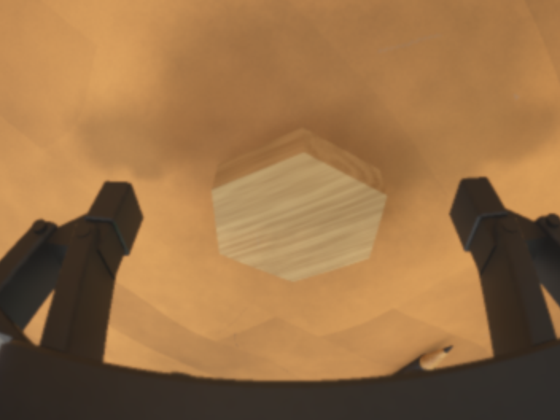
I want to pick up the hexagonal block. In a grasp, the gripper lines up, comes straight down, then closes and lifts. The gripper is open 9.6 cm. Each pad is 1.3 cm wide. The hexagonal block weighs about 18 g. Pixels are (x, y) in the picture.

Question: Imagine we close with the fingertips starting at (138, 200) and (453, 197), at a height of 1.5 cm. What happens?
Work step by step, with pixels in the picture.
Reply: Way in: clear.
Between the pads: nothing. They close 0.3 cm short of it.
Answer: The fingers miss it, and close on air.
